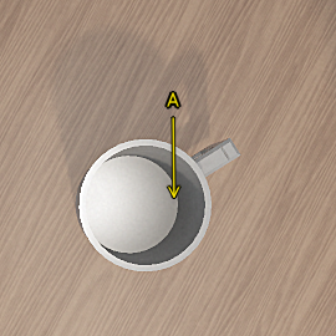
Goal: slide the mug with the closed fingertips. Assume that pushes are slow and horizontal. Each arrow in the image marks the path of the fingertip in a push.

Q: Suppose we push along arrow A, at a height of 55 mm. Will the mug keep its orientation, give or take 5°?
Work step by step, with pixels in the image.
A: The push goes from [173, 117] to [174, 196].
In the image, it goes mostly down.
The center of mass is at [143, 199].
The push's line passes right of the center of mass.
Pushing down, right of the center of mass, turns it clockwise.
Answer: No.
